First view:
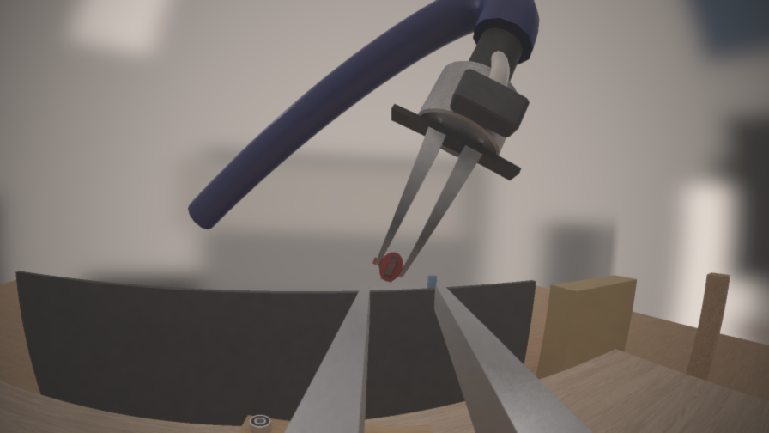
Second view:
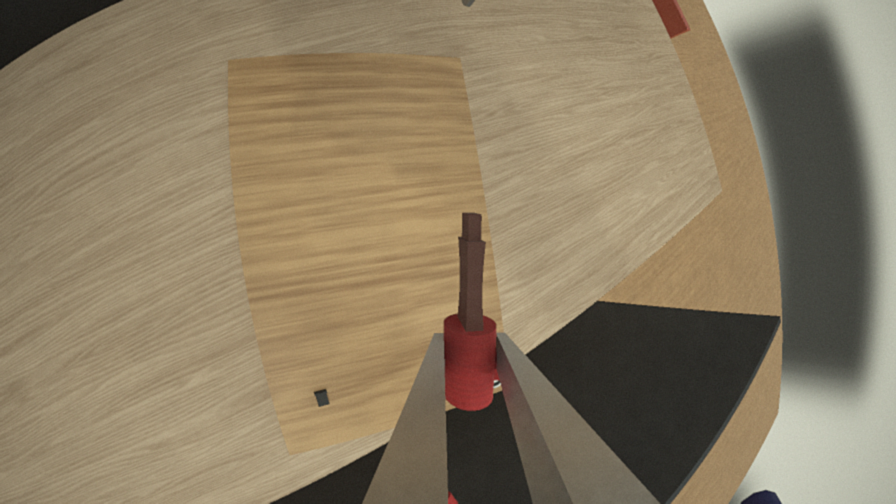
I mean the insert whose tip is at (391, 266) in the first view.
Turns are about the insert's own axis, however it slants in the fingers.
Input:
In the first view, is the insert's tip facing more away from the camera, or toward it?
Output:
toward

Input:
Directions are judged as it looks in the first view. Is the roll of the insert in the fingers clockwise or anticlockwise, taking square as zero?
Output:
anticlockwise

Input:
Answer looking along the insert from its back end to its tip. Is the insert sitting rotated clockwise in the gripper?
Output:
yes

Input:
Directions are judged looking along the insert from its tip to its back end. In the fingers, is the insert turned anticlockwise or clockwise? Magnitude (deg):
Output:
7 degrees anticlockwise
